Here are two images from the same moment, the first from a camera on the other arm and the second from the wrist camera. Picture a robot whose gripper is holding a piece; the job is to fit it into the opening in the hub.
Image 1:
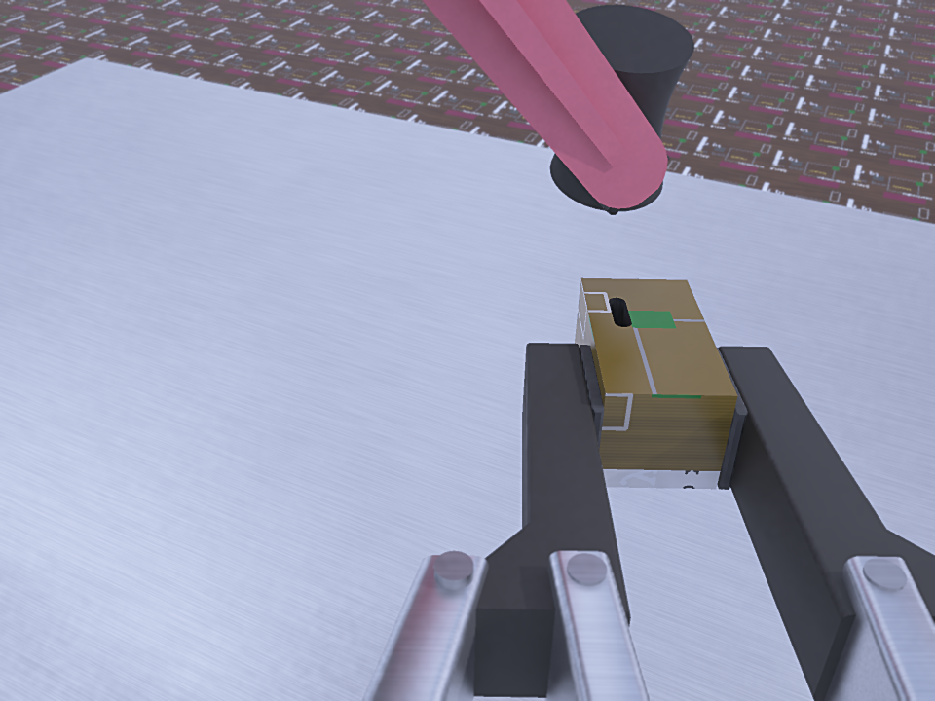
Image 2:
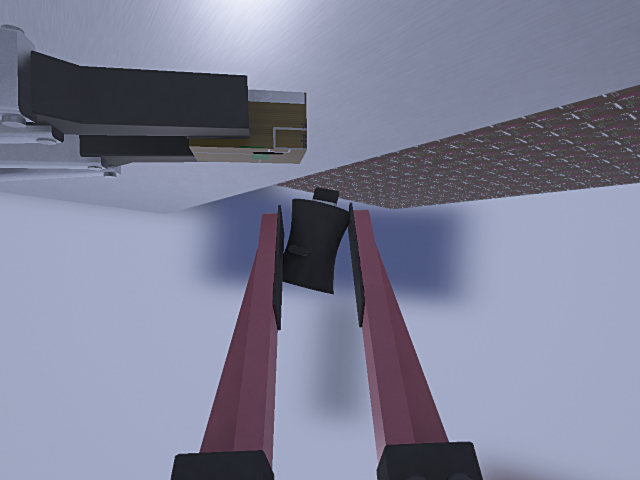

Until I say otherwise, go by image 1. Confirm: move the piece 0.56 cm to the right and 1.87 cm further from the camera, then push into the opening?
Not yet. That move goes the wrong way. Swing the piece's rear end 2.7 degrees to the left and 15.7 degrees further from the camera, pivoting on its tip. Roll it 31.6 degrees clockwise, as seen from its rear end. Shift the piece 0.56 cm to the right and 1.87 cm nearer to the camera. Then push it straight in.
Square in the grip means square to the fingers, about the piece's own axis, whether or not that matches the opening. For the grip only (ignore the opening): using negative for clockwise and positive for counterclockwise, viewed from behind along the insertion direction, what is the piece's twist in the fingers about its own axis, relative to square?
21.7°
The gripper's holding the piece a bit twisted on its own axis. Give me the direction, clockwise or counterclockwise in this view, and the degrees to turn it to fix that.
Clockwise, 21.7°
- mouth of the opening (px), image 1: (620, 312)
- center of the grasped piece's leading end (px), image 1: (601, 202)
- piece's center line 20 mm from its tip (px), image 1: (616, 108)
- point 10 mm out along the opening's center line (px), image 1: (626, 260)
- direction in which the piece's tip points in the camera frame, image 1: [-0.01, 0.66, 0.75]
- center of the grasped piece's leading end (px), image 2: (327, 189)
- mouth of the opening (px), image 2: (268, 153)
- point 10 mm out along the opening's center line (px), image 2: (268, 183)
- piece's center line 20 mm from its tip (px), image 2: (312, 247)
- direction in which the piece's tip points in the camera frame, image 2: [0.25, -0.96, 0.08]
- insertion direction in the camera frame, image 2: [-0.02, -1.00, 0.03]
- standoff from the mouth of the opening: 1.22 cm
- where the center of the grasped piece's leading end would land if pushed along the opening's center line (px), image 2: (326, 153)
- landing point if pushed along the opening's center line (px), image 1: (595, 260)
